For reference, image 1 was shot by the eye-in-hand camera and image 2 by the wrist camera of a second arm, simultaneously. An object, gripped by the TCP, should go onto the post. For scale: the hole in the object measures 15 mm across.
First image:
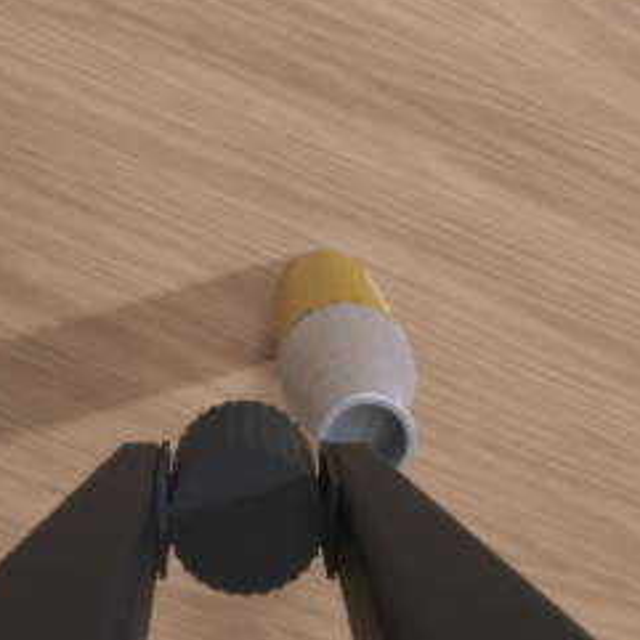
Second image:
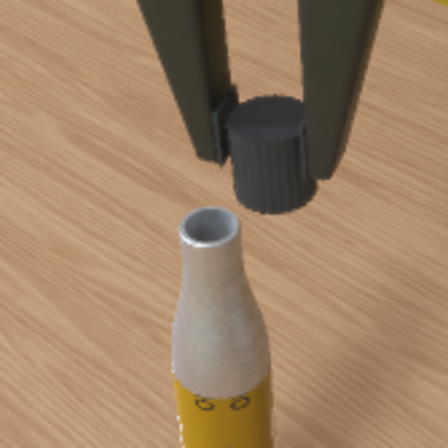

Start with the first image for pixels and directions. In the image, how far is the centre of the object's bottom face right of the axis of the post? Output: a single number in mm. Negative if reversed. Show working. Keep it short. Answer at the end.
Leading end at x=243, y=466, post at x=366, y=442
Gap along the axis ≈ 17.0 mm
Pushed straight on, it lands at x=245, y=428
Its miss has a component of 118.6 px left
Scale that way ≈ 6.78 px/mm
Offset = 118.6 / 6.78 = 17.5 mm
Answer: -17.5

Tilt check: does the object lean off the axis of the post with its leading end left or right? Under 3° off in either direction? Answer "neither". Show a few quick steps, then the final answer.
Leading end at x=243, y=466
10 mm back along its center line: x=244, y=494
If it were straight, that would be at x=241, y=492
The difference has a component of 2.8 px right
At about 8.1 px/mm, that's 2.8 / 8.1 = 0.3 mm
Its rear end leans asin(0.3 / 10) = 2° that way, so its leading end points left
Answer: neither

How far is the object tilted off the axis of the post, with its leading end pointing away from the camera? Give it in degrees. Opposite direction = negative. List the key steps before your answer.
If it were straight, the object would be seen about 19° from end-on
It's seen about 21° from end-on
Its rear end leans 21 - 19 = 2° away from the camera, so its leading end points toward the camera
Answer: -2

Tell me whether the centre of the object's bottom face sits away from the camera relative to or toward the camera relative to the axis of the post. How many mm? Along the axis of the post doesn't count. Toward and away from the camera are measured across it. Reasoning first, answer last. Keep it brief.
The first image: leading end at x=243, y=466, post at x=366, y=442
The second image: leading end at x=275, y=188, post at x=209, y=225
Let g be the gap along the axis, d the offset away from the first image's camera, and s the offset to the right in the first image
s ≈ -17.5 mm
In the first image it looks -1.6 mm out along the axis: 0.32 g + 0.93 d + 0.16 s = -1.6
In the second image it looks 6.7 mm out along the axis: 0.76 g + 0.62 d + 0.19 s = 6.7
Solving: g = 16.9 mm, d = -4.5 mm
Answer: 4.5 mm toward
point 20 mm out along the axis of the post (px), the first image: x=381, y=490
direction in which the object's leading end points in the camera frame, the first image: [0.00, -0.30, 0.95]
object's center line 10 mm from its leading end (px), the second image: x=272, y=152
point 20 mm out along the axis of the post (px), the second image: x=203, y=158
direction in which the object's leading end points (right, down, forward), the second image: [0.09, 0.86, 0.50]
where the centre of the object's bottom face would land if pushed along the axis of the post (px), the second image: x=278, y=246
